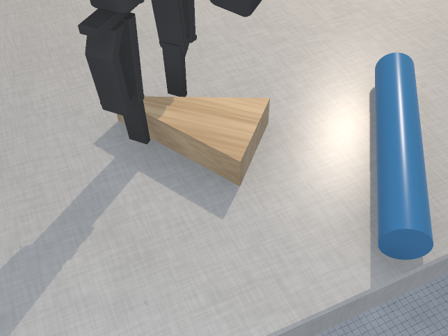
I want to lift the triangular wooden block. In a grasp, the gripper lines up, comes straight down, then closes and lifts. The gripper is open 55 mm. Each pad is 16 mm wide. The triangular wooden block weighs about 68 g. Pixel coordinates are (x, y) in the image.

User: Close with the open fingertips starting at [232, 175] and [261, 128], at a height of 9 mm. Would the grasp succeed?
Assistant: No.
